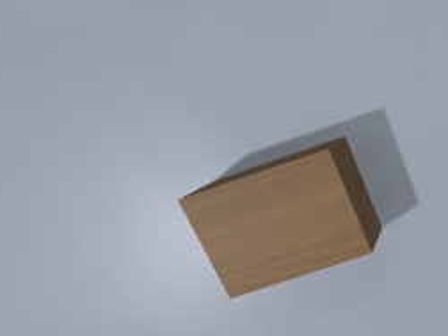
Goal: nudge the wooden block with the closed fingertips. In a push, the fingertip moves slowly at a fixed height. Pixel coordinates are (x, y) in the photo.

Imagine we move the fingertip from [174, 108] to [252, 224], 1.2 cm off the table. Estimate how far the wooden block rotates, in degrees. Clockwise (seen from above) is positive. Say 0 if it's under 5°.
-38
